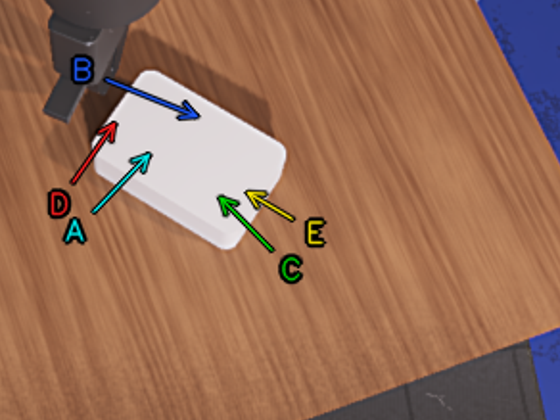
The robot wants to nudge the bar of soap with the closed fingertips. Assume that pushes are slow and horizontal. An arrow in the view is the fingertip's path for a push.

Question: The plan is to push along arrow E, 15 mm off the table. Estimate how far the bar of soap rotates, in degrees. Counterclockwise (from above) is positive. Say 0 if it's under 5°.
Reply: 0
